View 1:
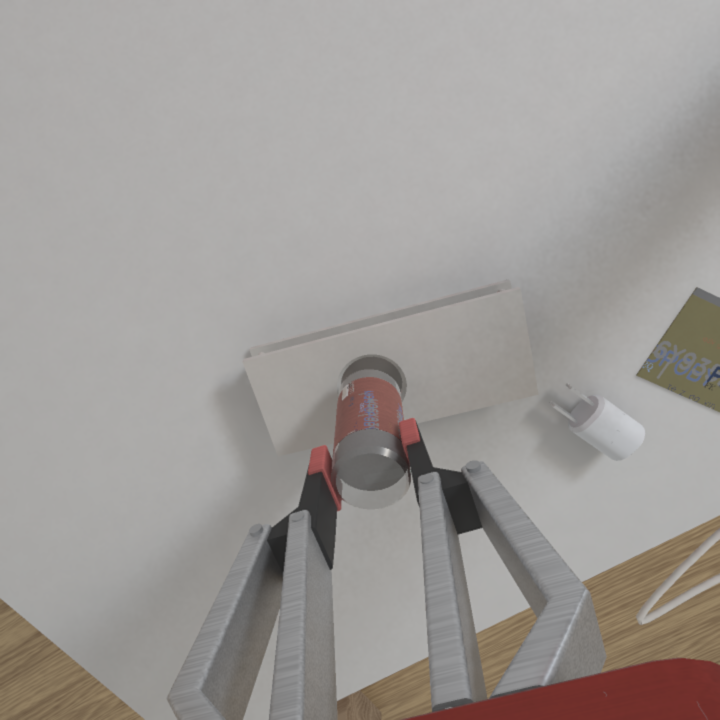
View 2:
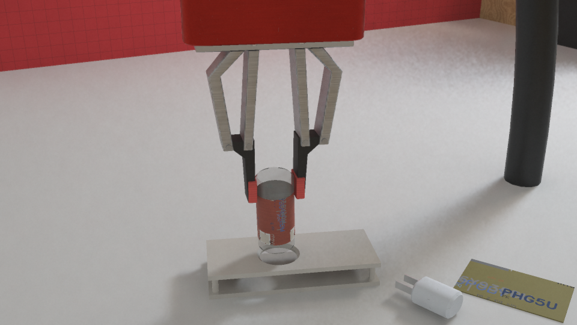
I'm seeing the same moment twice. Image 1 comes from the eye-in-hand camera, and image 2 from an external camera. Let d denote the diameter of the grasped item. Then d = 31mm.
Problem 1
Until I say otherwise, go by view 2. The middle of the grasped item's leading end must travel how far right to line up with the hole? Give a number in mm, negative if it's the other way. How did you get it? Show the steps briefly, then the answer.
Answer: Leading end at (276, 244), hole at (278, 253)
Gap along the axis ≈ 9.1 mm
Pushed straight in, it lands at (276, 253)
Its miss has a component of 1.7 px left
Scale that way ≈ 1.19 px/mm
Offset = 1.7 / 1.19 = 1.4 mm
So: 1.4
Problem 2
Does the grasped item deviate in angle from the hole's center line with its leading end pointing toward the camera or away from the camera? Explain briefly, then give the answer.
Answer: If it were straight, the grasped item would be seen about 60° from end-on
It's seen about 54° from end-on
Its tail end leans 60 - 54 = 6° toward the camera, so its leading end points away from the camera
So: Away
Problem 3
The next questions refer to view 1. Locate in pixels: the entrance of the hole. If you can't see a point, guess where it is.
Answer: (371, 387)
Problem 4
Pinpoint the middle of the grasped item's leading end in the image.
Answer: (369, 395)
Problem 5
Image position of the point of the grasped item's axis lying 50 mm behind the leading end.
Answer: (370, 456)
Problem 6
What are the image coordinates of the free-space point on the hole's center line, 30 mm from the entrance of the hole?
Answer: (373, 413)
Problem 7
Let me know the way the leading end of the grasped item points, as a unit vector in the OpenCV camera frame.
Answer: [0.03, -0.43, 0.90]
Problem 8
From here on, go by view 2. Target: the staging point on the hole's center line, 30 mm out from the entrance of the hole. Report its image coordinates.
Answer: (278, 222)
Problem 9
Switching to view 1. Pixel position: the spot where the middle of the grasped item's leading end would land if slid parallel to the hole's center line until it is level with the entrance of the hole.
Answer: (368, 387)
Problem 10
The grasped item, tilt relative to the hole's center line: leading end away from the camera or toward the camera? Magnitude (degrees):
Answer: Toward, 5 degrees
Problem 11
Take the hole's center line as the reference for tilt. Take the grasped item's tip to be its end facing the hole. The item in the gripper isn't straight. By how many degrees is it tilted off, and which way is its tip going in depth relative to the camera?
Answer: 5°, tip toward the camera
